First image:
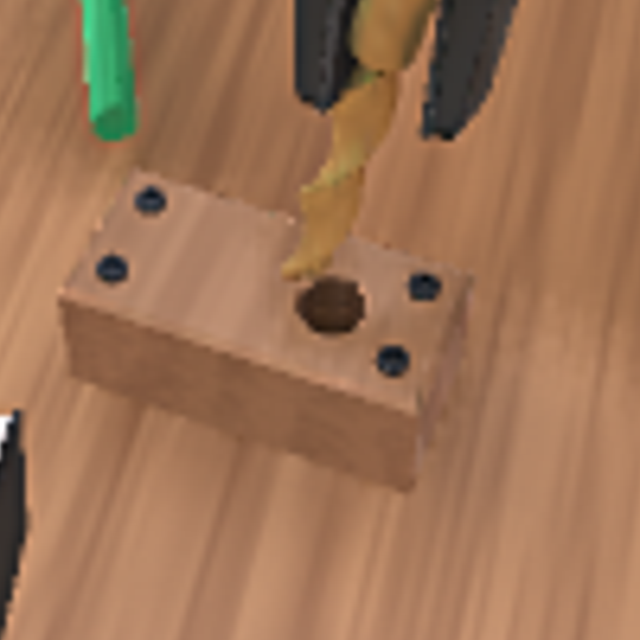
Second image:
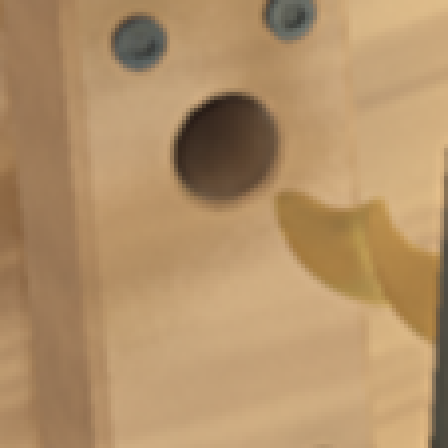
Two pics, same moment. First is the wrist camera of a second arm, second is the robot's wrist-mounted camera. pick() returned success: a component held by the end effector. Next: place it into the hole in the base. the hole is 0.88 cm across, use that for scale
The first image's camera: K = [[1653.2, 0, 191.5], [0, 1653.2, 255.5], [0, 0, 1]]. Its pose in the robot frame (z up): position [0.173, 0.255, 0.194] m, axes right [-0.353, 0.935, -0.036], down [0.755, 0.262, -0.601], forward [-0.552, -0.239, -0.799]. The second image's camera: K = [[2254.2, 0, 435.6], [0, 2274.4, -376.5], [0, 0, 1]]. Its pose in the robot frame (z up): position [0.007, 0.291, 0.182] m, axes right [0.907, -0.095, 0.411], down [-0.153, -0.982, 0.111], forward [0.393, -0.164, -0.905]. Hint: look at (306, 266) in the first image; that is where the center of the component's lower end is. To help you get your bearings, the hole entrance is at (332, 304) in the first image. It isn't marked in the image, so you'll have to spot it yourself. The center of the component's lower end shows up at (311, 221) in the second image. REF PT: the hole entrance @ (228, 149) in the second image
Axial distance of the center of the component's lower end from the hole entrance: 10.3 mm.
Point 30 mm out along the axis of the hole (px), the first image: (341, 152)
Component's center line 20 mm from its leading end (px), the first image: (338, 173)
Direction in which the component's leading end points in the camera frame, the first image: [-0.12, 0.53, 0.84]
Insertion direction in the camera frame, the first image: [0.04, 0.60, 0.80]
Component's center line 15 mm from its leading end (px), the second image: (389, 259)
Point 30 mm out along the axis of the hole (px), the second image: (377, 296)
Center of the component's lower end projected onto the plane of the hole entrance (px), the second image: (264, 175)
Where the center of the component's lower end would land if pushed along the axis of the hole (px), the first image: (304, 314)
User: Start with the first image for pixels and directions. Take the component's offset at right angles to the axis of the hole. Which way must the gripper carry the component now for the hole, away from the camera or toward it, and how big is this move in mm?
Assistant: Away from the camera, 1.8 mm.
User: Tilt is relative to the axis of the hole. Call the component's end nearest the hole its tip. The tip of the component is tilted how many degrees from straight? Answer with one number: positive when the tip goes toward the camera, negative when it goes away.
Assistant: -4°
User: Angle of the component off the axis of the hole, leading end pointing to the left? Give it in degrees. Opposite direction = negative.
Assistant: 10
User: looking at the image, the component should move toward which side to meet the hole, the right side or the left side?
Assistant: the right side
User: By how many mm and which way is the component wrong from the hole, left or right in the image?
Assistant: 3.5 mm left
